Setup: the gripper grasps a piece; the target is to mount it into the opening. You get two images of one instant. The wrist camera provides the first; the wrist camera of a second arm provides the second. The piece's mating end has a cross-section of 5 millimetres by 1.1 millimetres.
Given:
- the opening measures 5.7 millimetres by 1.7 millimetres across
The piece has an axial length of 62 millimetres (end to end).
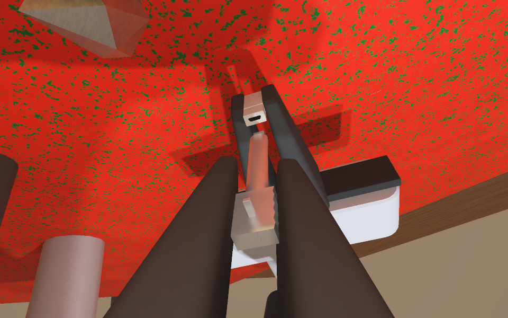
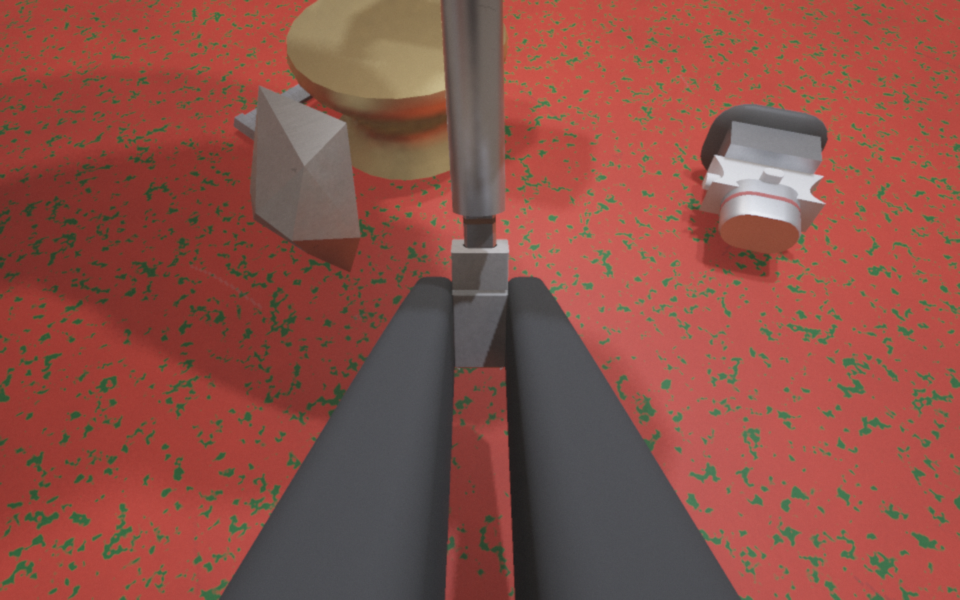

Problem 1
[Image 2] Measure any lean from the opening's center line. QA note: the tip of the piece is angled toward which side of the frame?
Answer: Right

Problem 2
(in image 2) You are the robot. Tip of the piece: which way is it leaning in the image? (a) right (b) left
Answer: a

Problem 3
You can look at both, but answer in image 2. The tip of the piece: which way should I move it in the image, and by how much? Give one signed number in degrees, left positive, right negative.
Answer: 2°

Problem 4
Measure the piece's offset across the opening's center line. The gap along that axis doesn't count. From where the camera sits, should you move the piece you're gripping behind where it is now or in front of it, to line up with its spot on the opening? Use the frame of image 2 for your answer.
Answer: Behind
